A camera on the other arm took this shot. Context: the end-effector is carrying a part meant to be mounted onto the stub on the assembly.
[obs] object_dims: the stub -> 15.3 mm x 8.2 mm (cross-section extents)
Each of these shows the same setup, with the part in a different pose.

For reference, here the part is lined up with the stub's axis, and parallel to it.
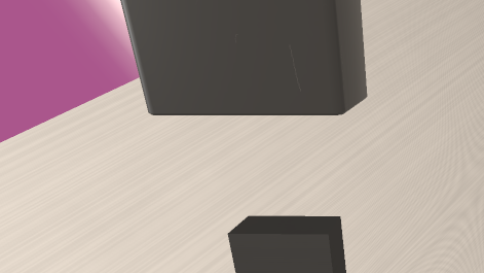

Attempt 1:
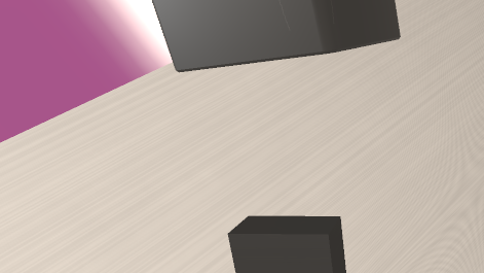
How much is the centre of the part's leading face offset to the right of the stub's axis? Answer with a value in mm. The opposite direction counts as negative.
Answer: +4.0

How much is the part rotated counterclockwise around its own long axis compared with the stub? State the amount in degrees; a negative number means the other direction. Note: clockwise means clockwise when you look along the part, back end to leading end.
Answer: -20.1

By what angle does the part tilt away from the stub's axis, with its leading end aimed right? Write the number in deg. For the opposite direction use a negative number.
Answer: +7.1
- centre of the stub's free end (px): [286, 224]
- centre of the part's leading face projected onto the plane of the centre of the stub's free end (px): [313, 224]
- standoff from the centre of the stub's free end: 24.3 mm
